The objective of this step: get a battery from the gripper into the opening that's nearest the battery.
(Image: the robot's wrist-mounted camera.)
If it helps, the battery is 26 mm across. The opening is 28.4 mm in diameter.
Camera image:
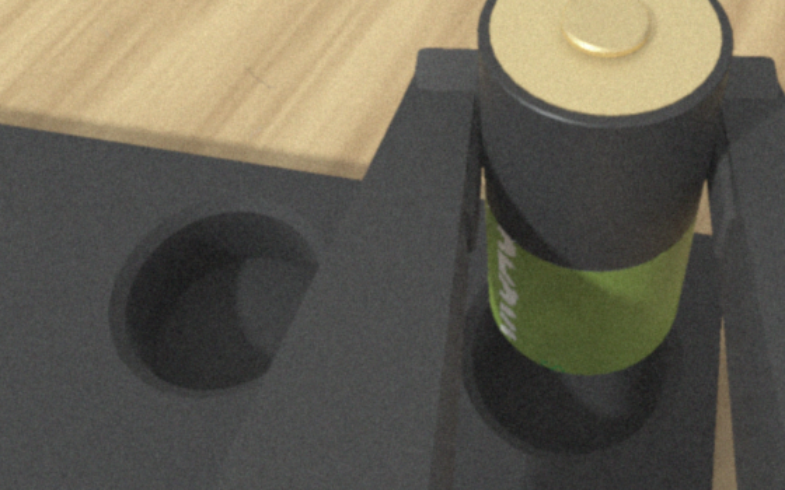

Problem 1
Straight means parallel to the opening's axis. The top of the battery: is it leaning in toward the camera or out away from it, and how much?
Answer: Out away from the camera, 6 degrees
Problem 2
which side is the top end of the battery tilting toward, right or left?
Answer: left
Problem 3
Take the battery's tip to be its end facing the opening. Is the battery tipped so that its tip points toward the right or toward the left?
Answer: Its tip points toward the right.
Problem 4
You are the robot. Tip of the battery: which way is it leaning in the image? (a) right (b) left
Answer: a
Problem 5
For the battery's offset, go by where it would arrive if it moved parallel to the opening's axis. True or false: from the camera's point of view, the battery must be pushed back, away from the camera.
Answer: False
